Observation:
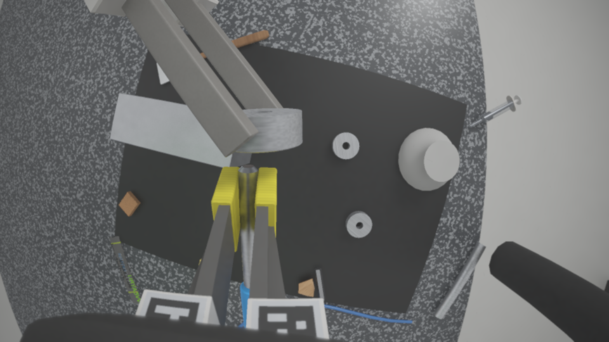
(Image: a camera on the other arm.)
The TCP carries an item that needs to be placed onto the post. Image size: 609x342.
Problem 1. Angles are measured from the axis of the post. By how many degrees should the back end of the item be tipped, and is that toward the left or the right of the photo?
4°, toward the right.

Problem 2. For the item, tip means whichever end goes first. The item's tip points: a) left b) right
b

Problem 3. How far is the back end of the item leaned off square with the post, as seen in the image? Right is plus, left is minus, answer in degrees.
-4°

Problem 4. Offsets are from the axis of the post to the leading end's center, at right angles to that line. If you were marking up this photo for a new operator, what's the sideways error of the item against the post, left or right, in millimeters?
Right, 5 mm

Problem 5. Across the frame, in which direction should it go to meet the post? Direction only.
left

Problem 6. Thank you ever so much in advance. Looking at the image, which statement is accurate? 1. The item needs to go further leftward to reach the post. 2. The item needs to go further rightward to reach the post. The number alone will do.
1
